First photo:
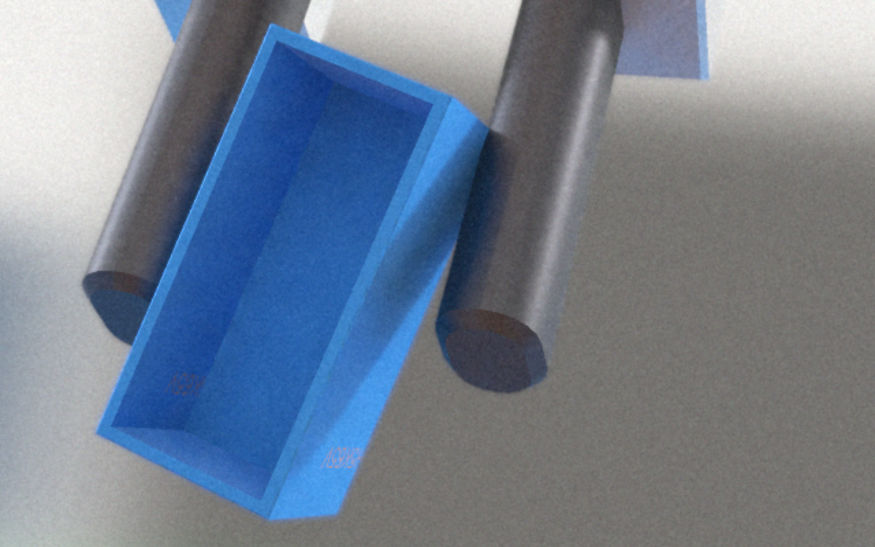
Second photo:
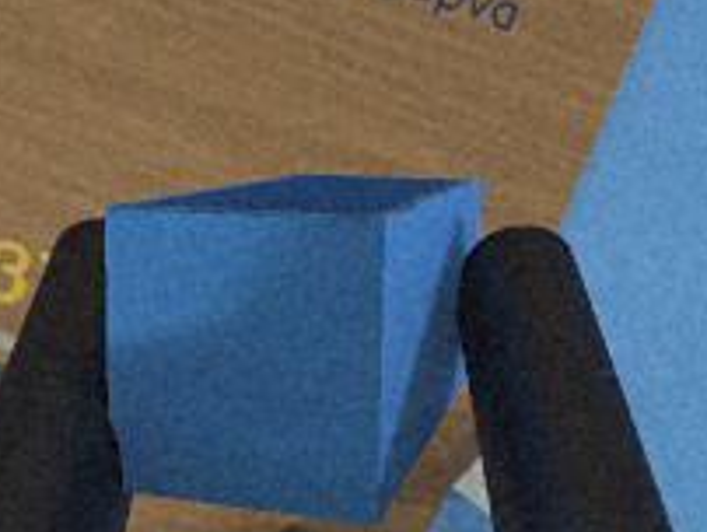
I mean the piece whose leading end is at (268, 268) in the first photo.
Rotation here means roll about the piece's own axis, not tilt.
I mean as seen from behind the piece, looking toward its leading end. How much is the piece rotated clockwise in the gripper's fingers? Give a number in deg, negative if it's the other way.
-17

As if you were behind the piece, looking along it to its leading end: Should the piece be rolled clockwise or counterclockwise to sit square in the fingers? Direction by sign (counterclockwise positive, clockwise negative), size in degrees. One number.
-17

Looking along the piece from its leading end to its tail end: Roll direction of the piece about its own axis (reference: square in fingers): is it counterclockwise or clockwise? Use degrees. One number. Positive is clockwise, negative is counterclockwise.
+17

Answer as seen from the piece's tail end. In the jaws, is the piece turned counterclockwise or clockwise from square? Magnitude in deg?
counterclockwise, 17°
